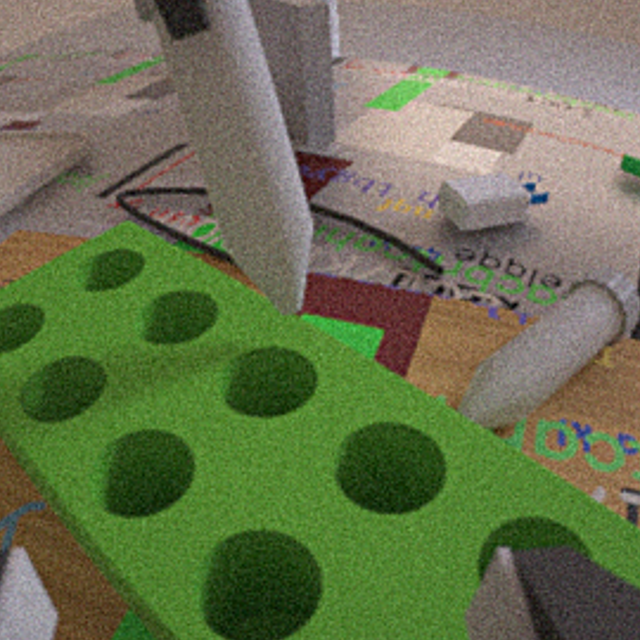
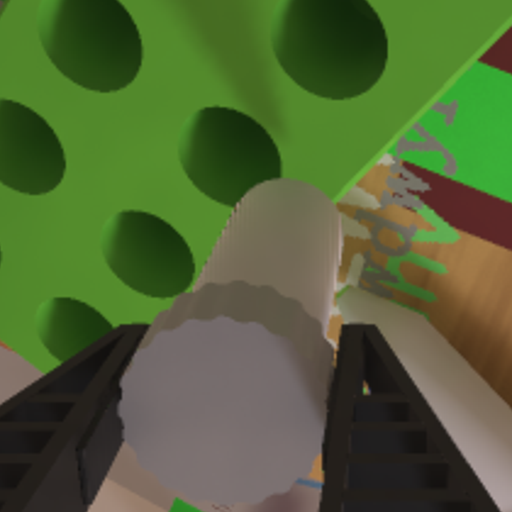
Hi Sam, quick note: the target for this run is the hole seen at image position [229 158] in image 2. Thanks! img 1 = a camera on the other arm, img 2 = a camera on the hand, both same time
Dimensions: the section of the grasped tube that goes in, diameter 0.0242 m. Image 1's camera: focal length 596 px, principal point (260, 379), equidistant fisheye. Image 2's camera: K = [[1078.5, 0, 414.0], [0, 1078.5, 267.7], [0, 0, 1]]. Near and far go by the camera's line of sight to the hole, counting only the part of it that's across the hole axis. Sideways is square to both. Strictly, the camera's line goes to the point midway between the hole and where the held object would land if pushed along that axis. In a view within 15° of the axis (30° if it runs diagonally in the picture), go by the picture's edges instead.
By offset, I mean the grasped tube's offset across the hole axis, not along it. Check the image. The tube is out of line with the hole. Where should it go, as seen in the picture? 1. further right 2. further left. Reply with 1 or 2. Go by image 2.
2
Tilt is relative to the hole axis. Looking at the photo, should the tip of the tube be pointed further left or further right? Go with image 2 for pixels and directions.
It should be pointed further right.
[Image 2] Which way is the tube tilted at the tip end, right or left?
Left
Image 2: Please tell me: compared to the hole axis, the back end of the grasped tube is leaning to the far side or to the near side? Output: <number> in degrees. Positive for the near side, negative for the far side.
+20
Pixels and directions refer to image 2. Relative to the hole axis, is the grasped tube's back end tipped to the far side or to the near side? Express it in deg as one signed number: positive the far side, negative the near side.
-20
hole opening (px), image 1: (267, 380)
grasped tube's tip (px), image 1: (290, 310)
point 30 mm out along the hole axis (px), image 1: (256, 289)
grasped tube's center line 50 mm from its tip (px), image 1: (239, 137)
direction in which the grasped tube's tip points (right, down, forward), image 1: [0.28, 0.86, 0.43]
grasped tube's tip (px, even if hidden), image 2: (297, 203)
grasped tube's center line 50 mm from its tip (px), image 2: (270, 282)
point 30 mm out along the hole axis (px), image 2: (171, 222)
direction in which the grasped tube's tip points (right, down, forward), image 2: [0.00, -0.35, 0.94]
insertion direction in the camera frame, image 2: [0.28, -0.54, 0.80]
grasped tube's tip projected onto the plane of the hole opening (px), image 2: (309, 187)
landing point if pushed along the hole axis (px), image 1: (292, 331)
